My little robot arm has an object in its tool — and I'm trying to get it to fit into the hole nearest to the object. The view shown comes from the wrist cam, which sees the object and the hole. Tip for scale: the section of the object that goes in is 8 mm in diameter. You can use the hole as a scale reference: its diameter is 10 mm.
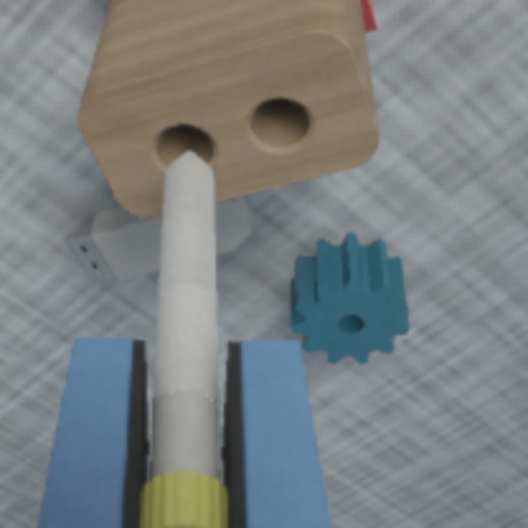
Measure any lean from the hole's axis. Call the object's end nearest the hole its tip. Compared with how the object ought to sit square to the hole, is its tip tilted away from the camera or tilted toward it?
Away from the camera

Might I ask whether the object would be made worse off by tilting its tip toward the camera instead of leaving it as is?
No

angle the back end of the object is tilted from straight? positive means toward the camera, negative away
+5.6°

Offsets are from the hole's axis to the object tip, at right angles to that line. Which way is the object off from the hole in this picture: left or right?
right

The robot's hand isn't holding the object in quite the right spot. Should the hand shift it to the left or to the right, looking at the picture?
It should shift it to the left.

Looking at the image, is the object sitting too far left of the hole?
No

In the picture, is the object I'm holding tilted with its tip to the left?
Yes

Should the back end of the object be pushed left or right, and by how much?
Left, 3.1°

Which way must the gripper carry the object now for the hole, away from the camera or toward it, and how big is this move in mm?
Away from the camera, 2 mm.
